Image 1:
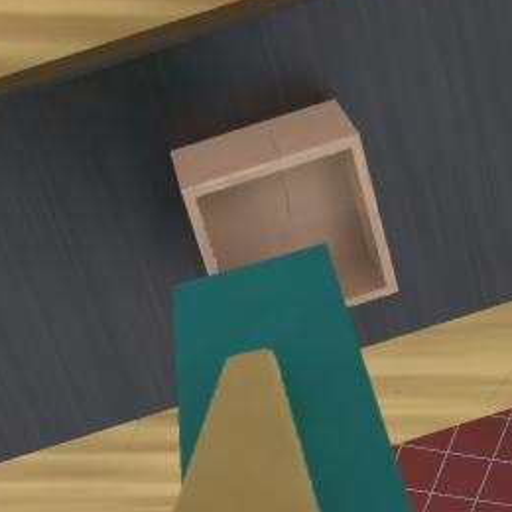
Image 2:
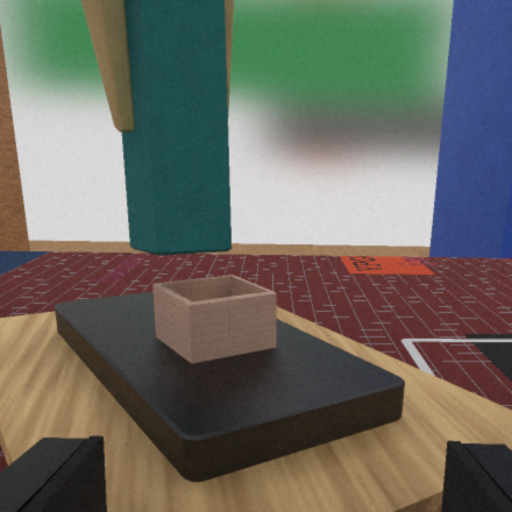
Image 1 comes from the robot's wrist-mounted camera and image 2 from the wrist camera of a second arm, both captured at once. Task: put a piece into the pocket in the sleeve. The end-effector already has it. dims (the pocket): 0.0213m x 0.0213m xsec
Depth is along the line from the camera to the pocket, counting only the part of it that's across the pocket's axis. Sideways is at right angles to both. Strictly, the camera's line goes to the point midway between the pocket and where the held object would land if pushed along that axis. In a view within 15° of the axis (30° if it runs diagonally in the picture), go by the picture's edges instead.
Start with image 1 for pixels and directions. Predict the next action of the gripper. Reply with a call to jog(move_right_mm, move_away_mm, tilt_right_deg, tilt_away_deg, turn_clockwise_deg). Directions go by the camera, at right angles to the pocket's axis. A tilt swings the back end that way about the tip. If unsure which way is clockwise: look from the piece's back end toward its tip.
jog(7.1, -5.5, 4, 2, 0)
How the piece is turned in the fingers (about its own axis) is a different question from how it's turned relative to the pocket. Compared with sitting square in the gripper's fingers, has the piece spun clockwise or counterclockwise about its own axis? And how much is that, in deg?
0°
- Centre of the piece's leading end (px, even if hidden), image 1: (268, 328)
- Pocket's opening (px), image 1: (293, 243)
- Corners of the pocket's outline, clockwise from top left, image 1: (194, 197), (351, 147), (387, 286), (238, 334)
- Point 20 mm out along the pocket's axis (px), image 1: (324, 312)
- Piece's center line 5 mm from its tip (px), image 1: (272, 347)
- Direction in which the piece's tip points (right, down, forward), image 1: [-0.04, -0.42, 0.91]
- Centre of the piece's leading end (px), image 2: (180, 250)
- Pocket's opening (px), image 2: (213, 287)
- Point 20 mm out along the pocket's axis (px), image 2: (211, 209)
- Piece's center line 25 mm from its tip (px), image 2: (175, 149)
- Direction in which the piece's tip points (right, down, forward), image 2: [0.00, 0.97, 0.26]
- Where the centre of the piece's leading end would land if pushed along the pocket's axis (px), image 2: (181, 284)
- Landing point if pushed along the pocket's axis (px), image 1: (257, 296)
